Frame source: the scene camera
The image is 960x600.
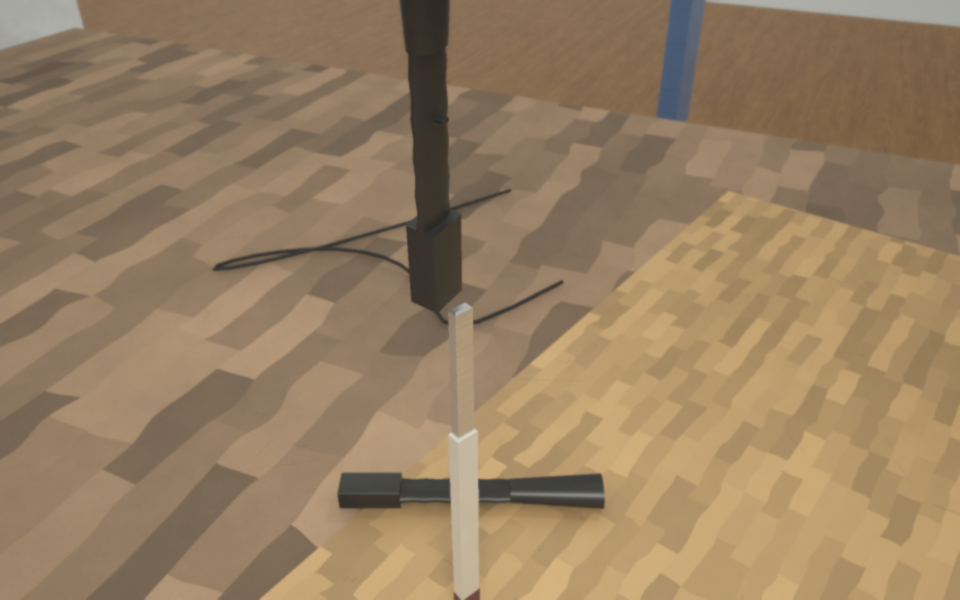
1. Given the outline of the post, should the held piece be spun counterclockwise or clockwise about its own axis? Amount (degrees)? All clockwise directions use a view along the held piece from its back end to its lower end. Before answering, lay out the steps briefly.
Across its lower end, its midline runs from (423, 289) to (450, 301)
Matched to the post, that would run from (426, 287) to (447, 304)
So it's rolled about 16° counterclockwise
=> 16° clockwise

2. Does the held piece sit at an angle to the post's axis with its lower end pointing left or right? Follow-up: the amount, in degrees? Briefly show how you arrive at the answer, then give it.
Lower end at (436, 295)
50 mm back along its center line: (430, 126)
If it were straight, that would be at (429, 114)
The difference has a component of 1.0 px right
At about 4.43 px/mm, that's 1.0 / 4.43 = 0.2 mm
Its back end leans asin(0.2 / 50) = 0° that way
=> 0°

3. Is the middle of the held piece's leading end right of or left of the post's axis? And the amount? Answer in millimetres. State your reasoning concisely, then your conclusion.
Lower end at (436, 295), post at (460, 307)
Gap along the axis ≈ 2.8 mm
Pushed straight on, it lands at (437, 304)
Its miss has a component of 23.1 px left
Scale that way ≈ 3.76 px/mm
Offset = 23.1 / 3.76 = 6.1 mm
=> 6.1 mm left

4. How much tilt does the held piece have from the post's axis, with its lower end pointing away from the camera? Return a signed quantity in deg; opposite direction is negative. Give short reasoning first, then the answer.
Lower end at (436, 295)
50 mm back along its center line: (430, 126)
If it were straight, that would be at (429, 114)
The difference has a component of 10.6 px toward the camera
At about 1.63 px/mm, that's 10.6 / 1.63 = 6.5 mm
Its back end leans asin(6.5 / 50) = 7° that way, so its lower end points away from the camera
=> 7

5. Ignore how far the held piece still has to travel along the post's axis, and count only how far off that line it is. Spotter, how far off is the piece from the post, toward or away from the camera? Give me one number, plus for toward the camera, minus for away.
-1.8 mm
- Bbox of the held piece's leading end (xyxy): [410, 278, 463, 314]
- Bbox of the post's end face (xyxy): [451, 302, 469, 312]
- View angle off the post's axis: 55°
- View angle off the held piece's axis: 49°
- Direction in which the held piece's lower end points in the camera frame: [-0.01, 0.75, 0.66]
